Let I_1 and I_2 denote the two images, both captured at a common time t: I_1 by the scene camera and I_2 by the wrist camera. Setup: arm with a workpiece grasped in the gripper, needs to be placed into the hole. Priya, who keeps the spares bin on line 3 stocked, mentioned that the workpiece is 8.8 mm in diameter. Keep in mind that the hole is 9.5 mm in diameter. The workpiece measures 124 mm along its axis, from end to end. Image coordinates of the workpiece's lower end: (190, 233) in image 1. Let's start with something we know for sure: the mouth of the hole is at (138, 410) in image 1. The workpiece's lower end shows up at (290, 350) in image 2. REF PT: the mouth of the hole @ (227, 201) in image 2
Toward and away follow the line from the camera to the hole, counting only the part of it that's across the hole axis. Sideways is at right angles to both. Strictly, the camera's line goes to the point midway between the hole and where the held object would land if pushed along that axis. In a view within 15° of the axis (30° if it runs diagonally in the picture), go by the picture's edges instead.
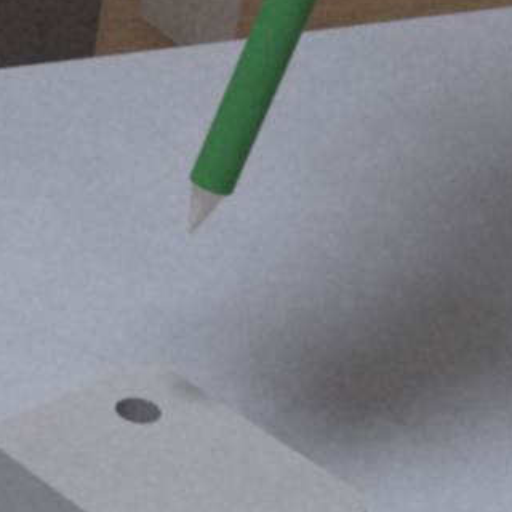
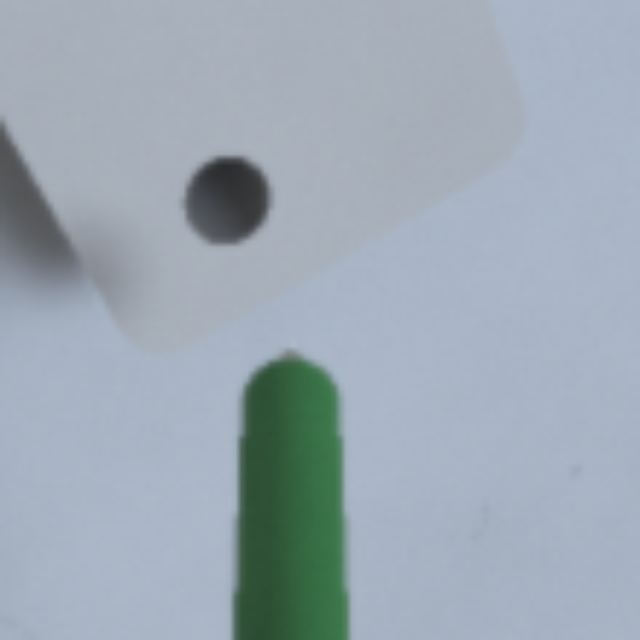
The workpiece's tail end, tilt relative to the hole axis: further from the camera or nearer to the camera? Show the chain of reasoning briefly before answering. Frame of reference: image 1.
If it were straight, the workpiece would be seen about 62° from end-on
It's seen about 69° from end-on
Its tail end leans 69 - 62 = 7° further from the camera, so its leading end points nearer to the camera
Final answer: Further

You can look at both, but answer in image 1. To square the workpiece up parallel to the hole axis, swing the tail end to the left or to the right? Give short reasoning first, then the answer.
Leading end at (190, 233)
30 mm back along its center line: (250, 93)
If it were straight, that would be at (215, 90)
The difference has a component of 34.6 px to the right
At about 5.49 px/mm, that's 34.6 / 5.49 = 6.3 mm
Its tail end leans asin(6.3 / 30) = 12° that way, so its leading end points to the left
Final answer: Left
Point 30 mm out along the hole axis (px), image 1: (159, 284)
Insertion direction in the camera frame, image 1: [-0.06, 0.84, 0.54]
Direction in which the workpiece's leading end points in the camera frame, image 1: [-0.29, 0.84, 0.47]
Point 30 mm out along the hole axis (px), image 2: (292, 316)
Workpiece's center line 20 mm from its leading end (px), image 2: (290, 455)
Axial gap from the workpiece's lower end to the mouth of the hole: 42.8 mm
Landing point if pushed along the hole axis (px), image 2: (196, 180)
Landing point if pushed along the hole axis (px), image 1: (157, 416)
